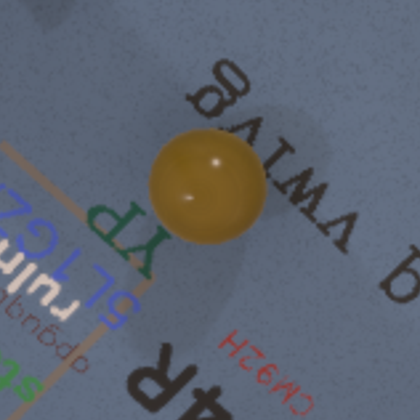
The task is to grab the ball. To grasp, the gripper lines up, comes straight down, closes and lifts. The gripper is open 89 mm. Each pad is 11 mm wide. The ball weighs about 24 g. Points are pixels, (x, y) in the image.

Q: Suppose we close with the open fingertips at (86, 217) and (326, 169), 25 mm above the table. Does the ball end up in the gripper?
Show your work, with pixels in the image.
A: Way in: clear.
The fingers overlap it by 18 mm from their tips.
Width at the pads: 41 mm
Once gripped, the pads press on it about 10° from head-on.
Weight: about 24 g
Center of mass: (208, 186), 2 mm horizontally from the middle of where it's gripped
The pads can hold that.
Answer: Yes
